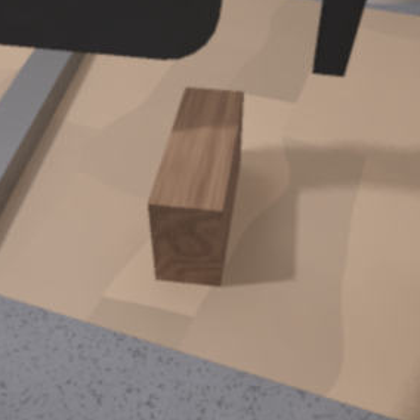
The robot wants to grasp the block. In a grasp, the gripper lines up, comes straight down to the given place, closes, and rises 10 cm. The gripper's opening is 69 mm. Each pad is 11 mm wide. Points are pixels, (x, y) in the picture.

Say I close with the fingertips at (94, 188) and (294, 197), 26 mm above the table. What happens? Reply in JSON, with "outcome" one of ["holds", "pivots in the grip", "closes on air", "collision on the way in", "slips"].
{"outcome": "holds"}
